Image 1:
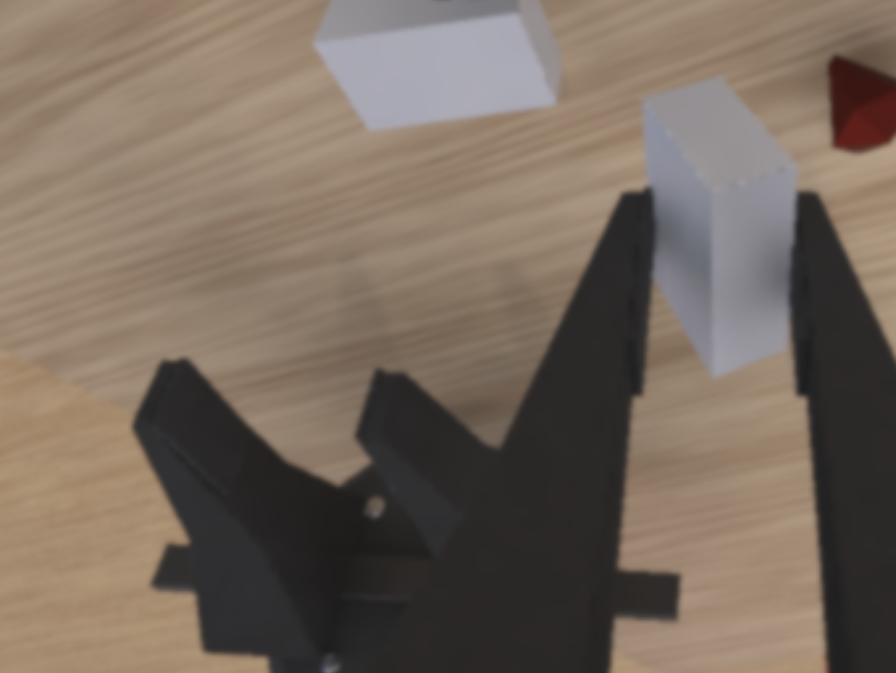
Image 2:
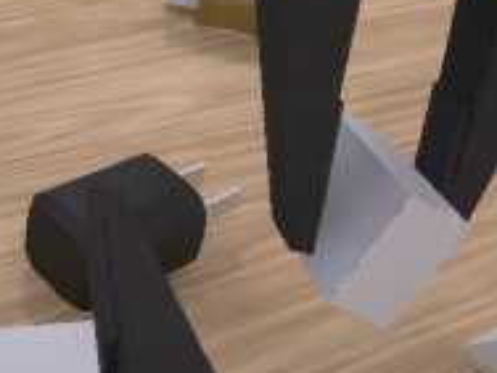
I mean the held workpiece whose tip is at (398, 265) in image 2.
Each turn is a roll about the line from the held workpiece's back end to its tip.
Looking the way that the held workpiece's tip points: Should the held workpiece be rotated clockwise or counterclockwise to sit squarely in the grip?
Clockwise

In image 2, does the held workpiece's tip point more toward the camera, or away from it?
Toward

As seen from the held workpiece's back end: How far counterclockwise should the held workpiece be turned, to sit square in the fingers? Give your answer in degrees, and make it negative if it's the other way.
-26
